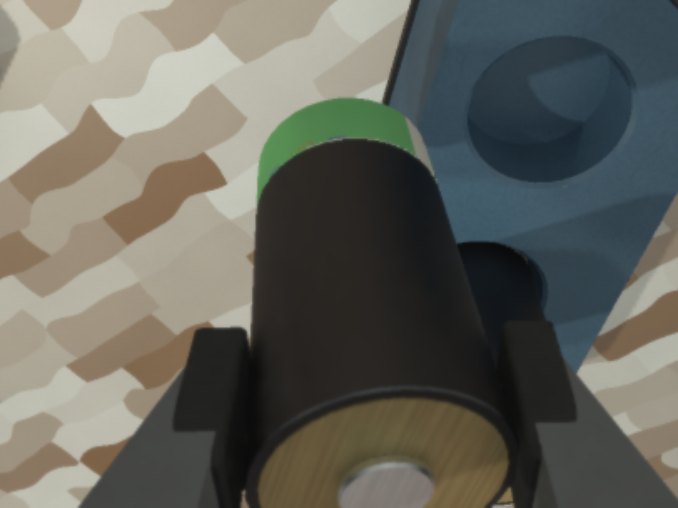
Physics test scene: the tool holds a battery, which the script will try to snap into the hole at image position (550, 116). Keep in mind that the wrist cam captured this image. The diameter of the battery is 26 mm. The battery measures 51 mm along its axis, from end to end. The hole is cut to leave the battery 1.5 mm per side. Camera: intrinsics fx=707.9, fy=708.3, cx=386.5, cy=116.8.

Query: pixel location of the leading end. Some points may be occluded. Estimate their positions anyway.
(344, 170)

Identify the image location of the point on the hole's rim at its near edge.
(541, 42)

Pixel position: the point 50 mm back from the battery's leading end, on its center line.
(385, 482)

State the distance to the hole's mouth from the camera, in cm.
12.7 cm

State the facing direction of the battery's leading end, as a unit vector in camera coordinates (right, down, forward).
[-0.13, -0.52, 0.85]

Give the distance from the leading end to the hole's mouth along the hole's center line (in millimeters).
17 mm

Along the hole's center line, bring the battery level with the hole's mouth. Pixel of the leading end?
(346, 116)

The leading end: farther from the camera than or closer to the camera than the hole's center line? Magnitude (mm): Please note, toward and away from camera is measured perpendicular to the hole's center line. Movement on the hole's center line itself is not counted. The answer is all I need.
Closer, 8 mm

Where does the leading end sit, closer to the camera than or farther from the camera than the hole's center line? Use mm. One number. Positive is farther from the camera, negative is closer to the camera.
-8

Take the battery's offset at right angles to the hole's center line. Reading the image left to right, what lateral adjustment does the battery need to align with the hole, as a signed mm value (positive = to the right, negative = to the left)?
+35 mm

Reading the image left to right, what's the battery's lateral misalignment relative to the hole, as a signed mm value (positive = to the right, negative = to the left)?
-35 mm

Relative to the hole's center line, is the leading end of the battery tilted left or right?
Left

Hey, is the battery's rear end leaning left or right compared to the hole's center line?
Right

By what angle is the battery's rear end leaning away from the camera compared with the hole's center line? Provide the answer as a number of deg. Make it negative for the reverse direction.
3.2

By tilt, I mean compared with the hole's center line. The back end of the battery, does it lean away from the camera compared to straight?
Yes

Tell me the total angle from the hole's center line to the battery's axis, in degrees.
6.3°
